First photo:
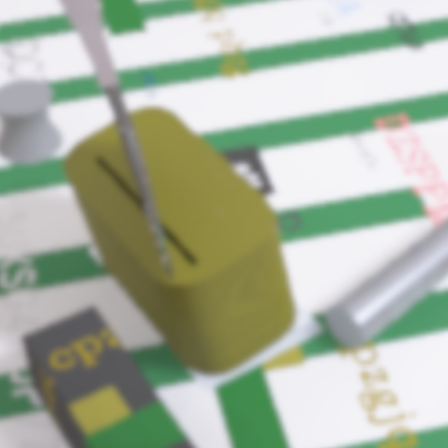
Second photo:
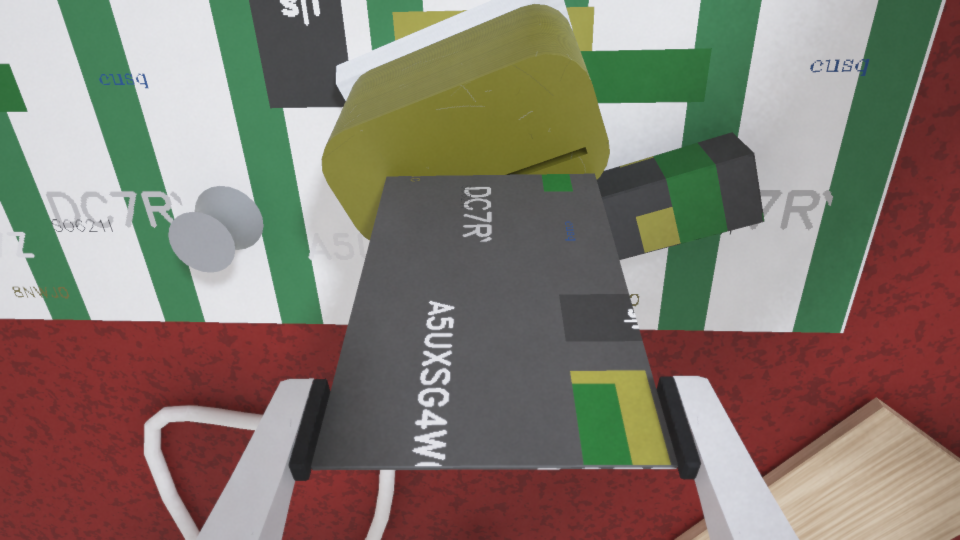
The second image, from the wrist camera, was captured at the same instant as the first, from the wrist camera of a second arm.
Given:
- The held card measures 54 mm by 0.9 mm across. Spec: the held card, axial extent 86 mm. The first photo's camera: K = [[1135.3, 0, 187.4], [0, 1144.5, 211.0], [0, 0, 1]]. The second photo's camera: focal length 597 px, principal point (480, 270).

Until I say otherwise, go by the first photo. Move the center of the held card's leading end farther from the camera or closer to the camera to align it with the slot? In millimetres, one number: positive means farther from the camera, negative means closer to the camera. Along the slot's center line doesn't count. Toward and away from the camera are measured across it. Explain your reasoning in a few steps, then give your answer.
The first photo: tip at (154, 207), slot at (143, 207)
The second photo: tip at (490, 176), slot at (485, 185)
Let g be the gap along the axis, d the offset away from the first photo's camera, and s the offset to the right in the first photo
s ≈ 2.7 mm
In the first photo it looks -1.0 mm out along the axis: 0.71 g + 0.7 d = -1.0
In the second photo it looks 1.4 mm across the axis (right is positive): -1.0 d - 0.08 s = 1.4
Solving: g = 0.2 mm, d = -1.6 mm
=> +1.6
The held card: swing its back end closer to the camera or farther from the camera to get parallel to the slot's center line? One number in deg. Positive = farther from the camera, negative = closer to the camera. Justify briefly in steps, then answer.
Tip at (154, 207)
30 mm back along its center line: (127, 129)
If it were straight, that would be at (127, 129)
The difference has a component of 0.0 px closer to the camera
At about 2.53 px/mm, that's 0.0 / 2.53 = 0.0 mm
Its back end leans asin(0.0 / 30) = 0° that way
=> 0
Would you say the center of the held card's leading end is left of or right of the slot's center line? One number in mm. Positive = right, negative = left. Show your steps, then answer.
Tip at (154, 207), slot at (143, 207)
Gap along the axis ≈ 0.1 mm
Pushed straight in, it lands at (154, 208)
Its miss has a component of 9.8 px right
Scale that way ≈ 3.59 px/mm
Offset = 9.8 / 3.59 = 2.7 mm
=> +2.7
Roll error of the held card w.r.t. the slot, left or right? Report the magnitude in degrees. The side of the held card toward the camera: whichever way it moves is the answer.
21° left
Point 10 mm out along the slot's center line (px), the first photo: (135, 182)
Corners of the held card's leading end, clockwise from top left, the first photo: (137, 148), (140, 147), (172, 274), (169, 275)
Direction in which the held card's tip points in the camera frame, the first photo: [0.21, 0.67, 0.71]
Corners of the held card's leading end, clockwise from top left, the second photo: (391, 175), (589, 173), (589, 176), (392, 178)
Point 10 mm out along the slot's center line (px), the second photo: (485, 205)
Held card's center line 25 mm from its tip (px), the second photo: (490, 231)
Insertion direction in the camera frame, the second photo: [0.01, -0.62, 0.78]
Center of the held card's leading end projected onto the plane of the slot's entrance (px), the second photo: (490, 175)
